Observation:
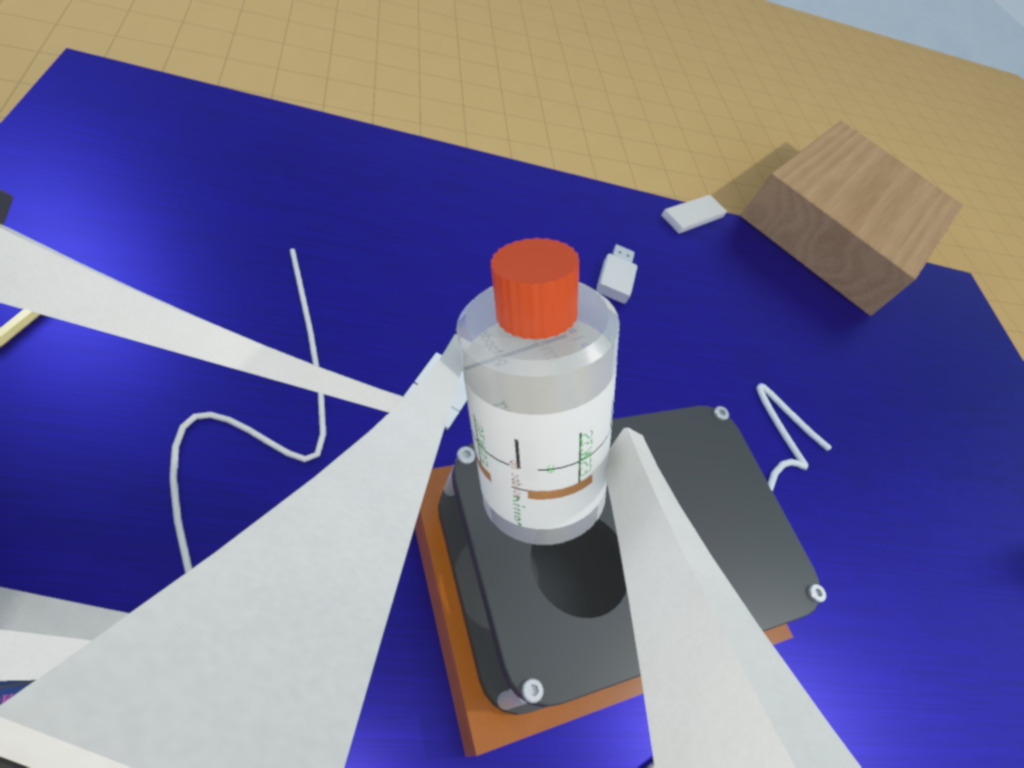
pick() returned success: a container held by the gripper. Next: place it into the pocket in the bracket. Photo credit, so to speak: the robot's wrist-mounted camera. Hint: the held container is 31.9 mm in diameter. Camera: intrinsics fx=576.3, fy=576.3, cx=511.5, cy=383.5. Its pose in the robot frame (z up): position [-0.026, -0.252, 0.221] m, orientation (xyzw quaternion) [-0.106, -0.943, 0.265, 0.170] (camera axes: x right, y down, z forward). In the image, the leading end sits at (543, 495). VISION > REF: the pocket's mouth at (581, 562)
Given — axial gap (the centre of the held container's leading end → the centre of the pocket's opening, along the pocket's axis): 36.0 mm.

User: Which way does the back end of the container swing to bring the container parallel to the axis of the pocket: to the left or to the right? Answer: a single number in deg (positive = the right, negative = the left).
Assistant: 18
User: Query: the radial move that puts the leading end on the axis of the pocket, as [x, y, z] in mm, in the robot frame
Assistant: [-21.2, 12.3, 0.0]
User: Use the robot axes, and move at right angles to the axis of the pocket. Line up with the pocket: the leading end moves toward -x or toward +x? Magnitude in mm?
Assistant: -x, 21.2 mm
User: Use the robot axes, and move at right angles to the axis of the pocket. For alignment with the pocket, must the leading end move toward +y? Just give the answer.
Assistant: Yes
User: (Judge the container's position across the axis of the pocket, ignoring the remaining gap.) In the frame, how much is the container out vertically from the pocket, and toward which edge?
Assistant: 5.3 mm, toward the top edge
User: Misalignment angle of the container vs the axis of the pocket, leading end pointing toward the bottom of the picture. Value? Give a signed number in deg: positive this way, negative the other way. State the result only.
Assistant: 14
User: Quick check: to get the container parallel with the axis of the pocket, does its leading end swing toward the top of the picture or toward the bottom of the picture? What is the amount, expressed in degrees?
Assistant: Up, 14°
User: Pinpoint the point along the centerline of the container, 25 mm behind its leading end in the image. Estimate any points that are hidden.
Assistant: (541, 431)
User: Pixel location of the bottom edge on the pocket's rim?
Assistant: (584, 618)
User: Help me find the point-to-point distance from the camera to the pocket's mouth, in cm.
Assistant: 19.3 cm
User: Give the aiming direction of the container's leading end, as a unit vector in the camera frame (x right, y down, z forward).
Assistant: [0.06, 0.73, 0.68]
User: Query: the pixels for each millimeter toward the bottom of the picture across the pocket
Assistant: 3.2
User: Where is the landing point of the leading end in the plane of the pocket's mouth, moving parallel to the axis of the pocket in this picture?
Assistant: (508, 539)
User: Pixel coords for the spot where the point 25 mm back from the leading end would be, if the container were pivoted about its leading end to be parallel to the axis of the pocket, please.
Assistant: (577, 453)
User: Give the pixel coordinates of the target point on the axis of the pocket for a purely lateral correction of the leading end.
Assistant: (629, 523)
